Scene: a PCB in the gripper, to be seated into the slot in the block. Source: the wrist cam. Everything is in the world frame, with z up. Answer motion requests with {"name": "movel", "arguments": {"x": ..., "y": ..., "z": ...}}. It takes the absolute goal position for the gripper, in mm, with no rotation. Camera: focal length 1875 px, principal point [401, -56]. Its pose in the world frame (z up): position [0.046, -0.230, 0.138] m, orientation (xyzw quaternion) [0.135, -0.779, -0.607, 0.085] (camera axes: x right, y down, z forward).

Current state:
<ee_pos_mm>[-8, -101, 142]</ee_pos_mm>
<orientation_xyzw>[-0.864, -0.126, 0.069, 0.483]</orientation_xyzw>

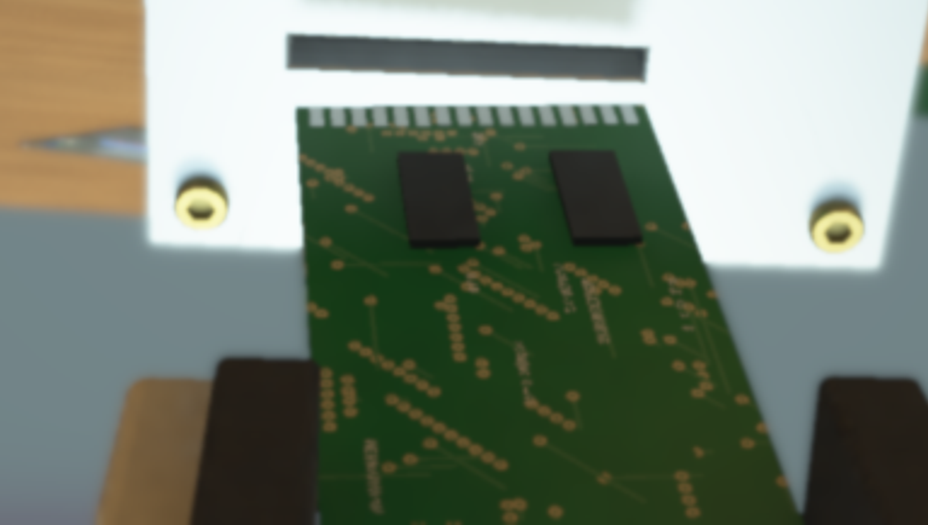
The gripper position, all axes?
[-8, -101, 142]
